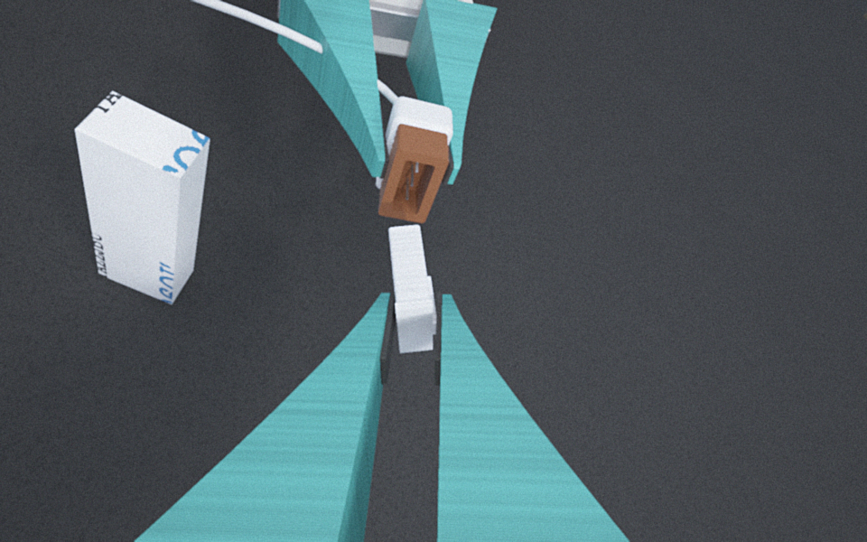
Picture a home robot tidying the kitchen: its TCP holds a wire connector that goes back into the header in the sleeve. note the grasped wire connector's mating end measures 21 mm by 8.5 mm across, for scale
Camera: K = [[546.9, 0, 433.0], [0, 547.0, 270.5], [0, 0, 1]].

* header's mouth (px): (411, 188)
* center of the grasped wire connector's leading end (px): (405, 249)
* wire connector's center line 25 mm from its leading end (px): (414, 323)
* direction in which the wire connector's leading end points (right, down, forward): [-0.12, -0.81, 0.58]
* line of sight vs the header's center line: 44°
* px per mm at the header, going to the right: 3.3
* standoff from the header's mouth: 20.3 mm
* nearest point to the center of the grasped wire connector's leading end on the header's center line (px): (410, 239)
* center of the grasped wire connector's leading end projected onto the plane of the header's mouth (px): (406, 199)

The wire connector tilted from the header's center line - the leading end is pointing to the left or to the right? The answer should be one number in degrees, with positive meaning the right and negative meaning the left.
-7

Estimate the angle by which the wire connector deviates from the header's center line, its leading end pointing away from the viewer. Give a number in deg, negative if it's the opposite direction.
-2

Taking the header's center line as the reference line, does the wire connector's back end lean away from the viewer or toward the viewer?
away

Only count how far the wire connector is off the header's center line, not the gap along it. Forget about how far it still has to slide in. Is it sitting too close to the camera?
No

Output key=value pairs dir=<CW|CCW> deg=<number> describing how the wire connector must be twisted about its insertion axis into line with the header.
dir=CW deg=16

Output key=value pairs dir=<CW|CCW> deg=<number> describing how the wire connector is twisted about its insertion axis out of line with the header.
dir=CCW deg=16

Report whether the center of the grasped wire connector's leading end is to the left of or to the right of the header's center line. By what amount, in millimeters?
left, 1.4 mm

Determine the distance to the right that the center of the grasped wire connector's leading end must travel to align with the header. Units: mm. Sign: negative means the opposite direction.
1.4
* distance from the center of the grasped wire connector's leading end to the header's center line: 4.7 mm
